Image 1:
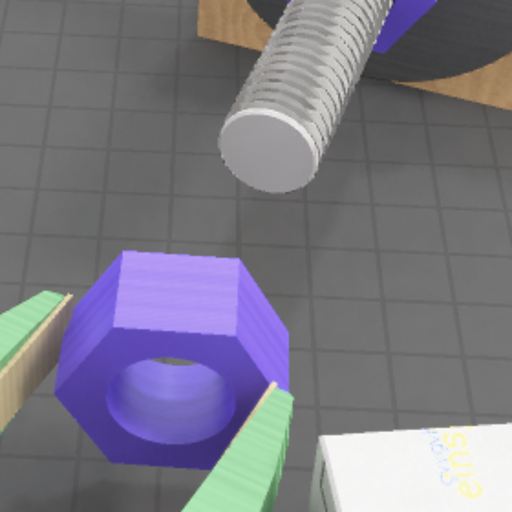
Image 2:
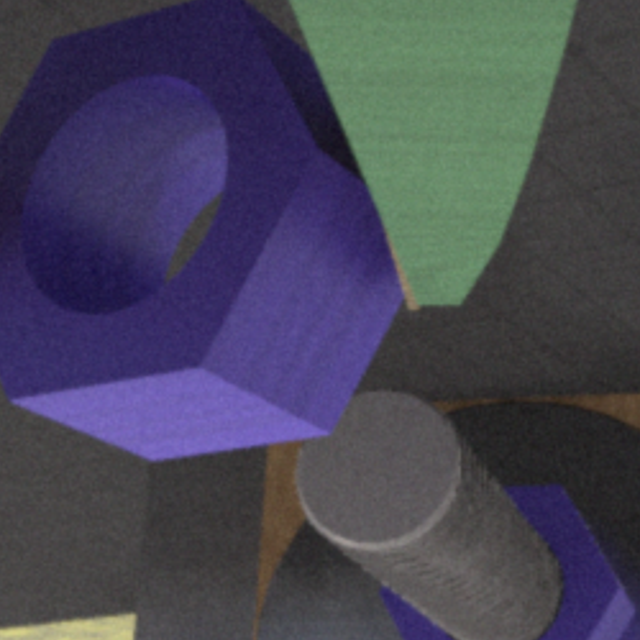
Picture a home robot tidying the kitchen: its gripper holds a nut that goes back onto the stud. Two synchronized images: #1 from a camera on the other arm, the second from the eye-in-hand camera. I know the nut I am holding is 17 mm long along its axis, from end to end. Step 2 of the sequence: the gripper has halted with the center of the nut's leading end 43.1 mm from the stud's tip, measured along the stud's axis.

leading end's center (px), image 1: (177,323)
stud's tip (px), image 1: (266,154)
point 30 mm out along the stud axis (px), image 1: (214,258)
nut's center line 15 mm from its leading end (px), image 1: (171,392)
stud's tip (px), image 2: (376,465)
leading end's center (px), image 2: (255,275)
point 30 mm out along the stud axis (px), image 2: (283,371)
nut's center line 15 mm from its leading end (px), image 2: (138,203)
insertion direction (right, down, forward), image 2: [0.12, 0.27, 0.95]
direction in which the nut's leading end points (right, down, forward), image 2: [0.39, 0.25, 0.88]
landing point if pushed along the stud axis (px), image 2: (394,431)
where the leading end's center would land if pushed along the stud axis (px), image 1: (255,168)

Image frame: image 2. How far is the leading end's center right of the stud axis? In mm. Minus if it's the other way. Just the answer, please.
1.9

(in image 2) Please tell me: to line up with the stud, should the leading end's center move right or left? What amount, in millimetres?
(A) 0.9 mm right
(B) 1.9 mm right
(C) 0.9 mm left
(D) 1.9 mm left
D

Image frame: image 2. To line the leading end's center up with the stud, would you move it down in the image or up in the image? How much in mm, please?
down, 4.0 mm

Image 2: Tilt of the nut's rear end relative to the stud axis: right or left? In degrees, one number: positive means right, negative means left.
-16

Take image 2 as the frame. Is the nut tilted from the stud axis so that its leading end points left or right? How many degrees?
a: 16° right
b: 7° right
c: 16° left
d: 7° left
a

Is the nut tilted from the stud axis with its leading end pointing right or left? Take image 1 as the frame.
left

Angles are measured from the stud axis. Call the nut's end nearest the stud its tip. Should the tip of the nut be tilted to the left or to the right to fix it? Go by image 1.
The tip should be tilted to the right.

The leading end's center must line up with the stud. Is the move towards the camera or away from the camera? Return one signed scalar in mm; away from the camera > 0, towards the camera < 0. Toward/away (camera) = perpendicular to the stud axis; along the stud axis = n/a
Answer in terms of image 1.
-4.3
